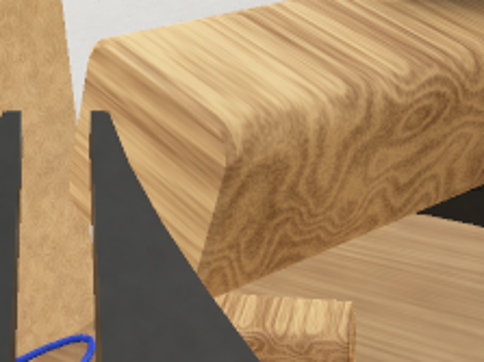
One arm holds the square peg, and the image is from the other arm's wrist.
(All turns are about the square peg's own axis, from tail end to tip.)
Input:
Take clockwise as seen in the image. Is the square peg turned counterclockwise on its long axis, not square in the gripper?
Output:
no
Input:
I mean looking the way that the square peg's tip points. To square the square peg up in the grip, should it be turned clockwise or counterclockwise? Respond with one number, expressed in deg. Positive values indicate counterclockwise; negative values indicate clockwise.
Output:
-20
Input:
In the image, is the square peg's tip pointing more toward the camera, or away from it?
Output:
toward
